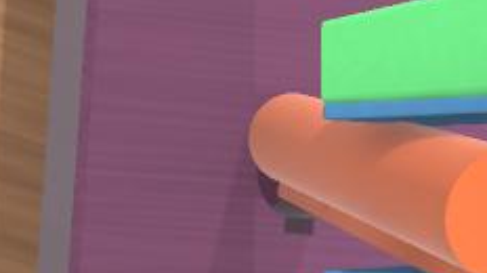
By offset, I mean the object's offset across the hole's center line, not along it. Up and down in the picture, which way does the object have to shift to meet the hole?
Down
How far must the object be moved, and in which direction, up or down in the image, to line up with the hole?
3.1 mm down
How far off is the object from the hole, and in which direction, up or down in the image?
3.1 mm up
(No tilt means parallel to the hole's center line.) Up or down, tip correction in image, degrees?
Down 8°
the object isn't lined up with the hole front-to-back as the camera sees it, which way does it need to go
back, away from the camera
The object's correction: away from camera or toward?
Away from the camera.
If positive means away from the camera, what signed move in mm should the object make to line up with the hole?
+1.1 mm
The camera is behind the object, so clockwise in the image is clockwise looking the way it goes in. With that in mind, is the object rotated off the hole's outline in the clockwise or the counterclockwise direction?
It's rotated off in the counterclockwise direction.
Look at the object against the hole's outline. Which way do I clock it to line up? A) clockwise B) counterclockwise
A
